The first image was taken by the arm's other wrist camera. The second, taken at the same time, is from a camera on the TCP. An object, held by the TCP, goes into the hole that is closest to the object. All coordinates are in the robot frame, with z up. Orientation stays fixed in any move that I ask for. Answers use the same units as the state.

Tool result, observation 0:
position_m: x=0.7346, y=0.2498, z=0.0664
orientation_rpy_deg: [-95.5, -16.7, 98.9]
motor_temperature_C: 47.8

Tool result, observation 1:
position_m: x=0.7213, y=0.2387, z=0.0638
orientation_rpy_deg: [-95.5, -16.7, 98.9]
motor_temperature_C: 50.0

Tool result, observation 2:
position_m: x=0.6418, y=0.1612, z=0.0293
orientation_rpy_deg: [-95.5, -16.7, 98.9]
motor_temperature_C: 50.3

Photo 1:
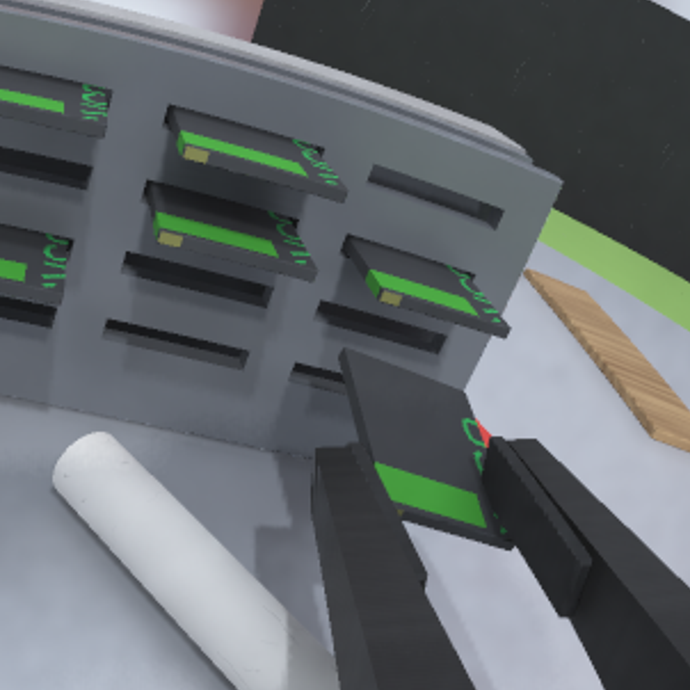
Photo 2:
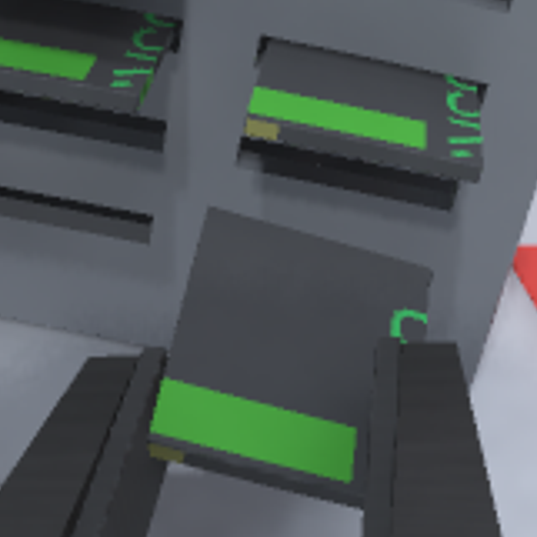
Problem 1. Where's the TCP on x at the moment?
0.6418 m
